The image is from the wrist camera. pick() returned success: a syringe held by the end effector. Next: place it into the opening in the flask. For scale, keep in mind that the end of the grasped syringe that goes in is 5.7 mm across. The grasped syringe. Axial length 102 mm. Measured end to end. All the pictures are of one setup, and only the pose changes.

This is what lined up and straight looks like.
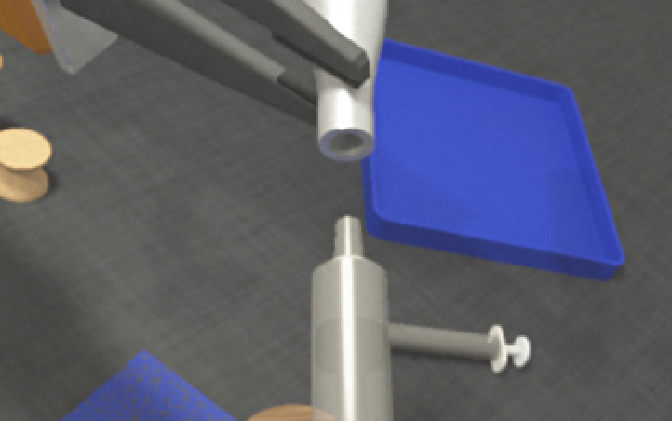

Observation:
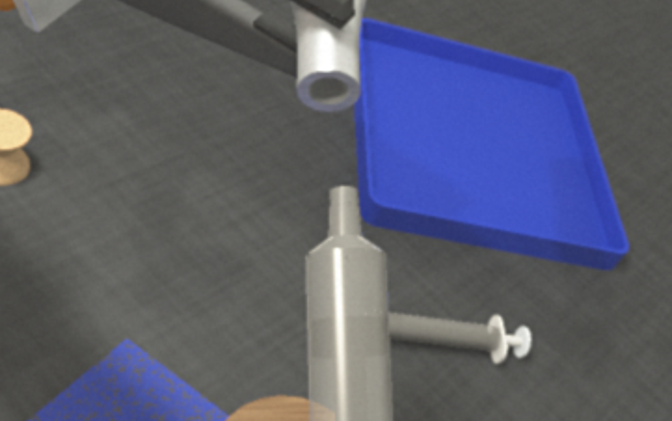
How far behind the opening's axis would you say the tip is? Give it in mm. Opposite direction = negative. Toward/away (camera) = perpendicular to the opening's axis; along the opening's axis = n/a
3
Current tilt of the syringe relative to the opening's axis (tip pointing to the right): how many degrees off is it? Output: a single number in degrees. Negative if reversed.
-1
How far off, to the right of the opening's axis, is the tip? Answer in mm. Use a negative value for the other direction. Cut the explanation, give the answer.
2
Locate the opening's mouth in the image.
x=328, y=91

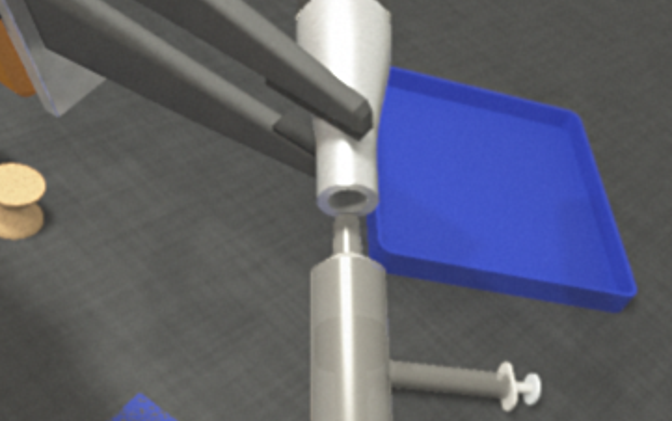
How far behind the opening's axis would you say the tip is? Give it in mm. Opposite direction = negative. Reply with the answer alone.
6
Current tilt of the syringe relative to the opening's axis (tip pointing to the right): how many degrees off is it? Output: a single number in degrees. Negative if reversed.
0
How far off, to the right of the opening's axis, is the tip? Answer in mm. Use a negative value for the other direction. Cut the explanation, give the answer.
0
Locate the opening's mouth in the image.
x=347, y=201

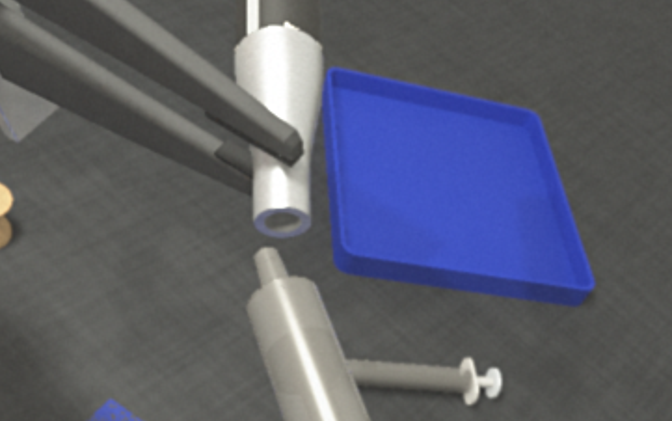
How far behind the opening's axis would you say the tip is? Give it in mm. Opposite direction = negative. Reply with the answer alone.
0
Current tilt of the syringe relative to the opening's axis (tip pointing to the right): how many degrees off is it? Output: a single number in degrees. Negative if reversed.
-15
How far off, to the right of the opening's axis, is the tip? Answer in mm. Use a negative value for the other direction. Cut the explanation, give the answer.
-3
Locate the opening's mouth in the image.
x=282, y=222

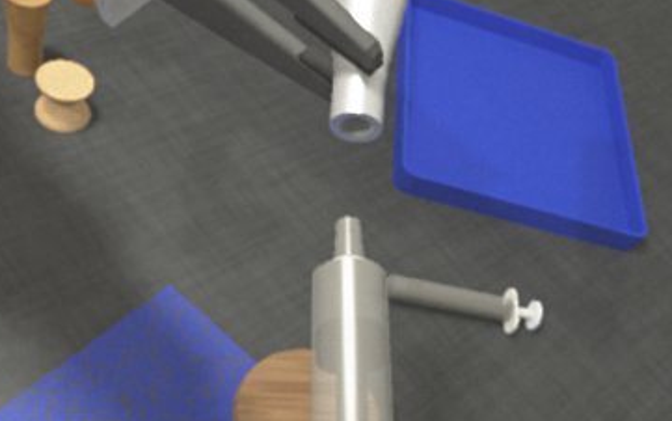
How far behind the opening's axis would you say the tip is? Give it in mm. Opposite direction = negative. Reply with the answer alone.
-10
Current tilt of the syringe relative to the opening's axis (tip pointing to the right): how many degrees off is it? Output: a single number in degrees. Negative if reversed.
-5
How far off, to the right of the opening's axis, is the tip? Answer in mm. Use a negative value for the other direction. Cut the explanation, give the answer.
0
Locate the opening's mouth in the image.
x=355, y=127

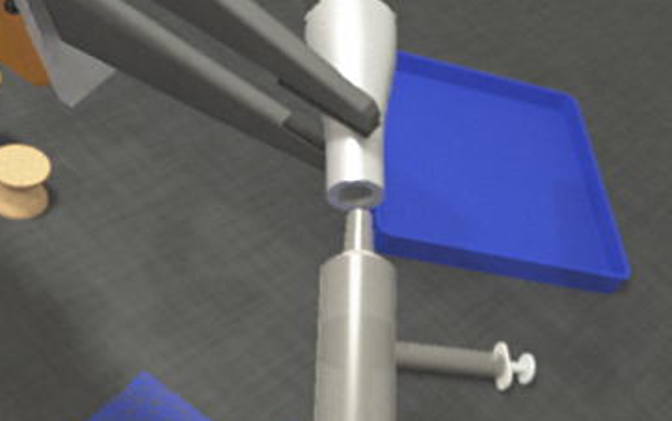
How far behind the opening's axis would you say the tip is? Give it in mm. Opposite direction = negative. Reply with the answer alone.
-3
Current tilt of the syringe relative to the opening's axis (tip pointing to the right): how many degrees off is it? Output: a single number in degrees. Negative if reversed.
3
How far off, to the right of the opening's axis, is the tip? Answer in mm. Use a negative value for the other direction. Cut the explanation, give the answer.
1
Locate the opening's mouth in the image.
x=355, y=195

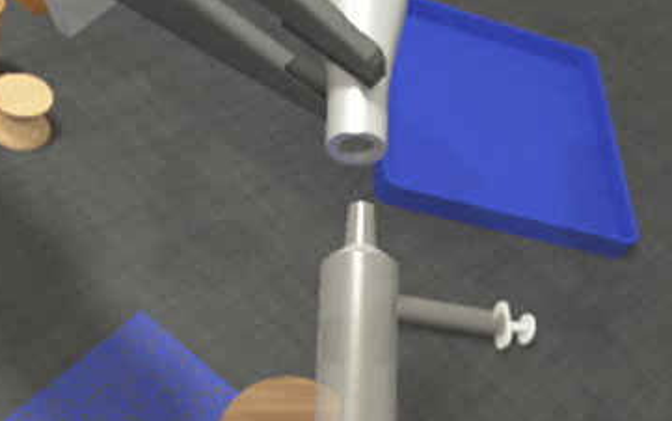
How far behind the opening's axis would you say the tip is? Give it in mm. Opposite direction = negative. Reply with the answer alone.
3
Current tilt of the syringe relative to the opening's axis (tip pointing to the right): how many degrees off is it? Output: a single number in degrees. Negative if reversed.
0
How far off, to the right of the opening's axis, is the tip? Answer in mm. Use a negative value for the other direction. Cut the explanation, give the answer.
1
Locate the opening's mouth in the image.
x=356, y=148
